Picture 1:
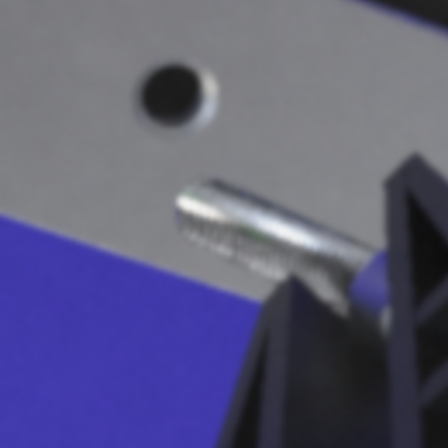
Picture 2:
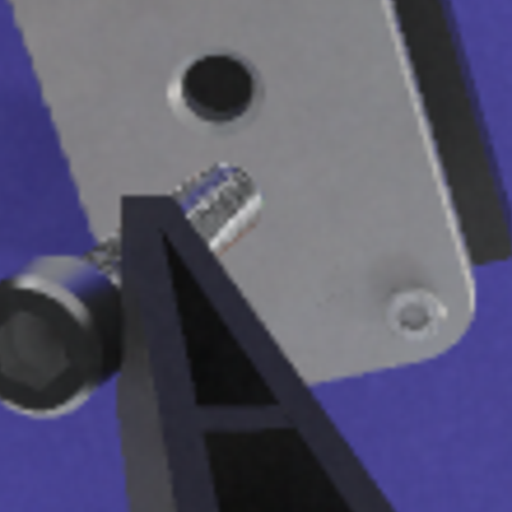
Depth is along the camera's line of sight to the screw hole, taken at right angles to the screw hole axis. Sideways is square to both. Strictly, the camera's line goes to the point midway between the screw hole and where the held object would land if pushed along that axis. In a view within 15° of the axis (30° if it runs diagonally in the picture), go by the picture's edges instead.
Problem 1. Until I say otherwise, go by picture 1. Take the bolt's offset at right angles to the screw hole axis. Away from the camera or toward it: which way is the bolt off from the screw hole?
away
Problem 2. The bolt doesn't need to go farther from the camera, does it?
No, it doesn't.
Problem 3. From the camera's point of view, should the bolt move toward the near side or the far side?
Toward the near side.
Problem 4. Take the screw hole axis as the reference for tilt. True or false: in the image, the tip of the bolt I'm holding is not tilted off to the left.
False
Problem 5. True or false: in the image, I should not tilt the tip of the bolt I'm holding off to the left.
True
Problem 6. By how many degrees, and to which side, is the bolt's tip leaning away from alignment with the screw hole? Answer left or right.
15.6 degrees, left
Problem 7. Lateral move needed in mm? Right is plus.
2.8 mm
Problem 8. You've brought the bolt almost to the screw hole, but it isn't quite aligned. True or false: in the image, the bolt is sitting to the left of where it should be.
True
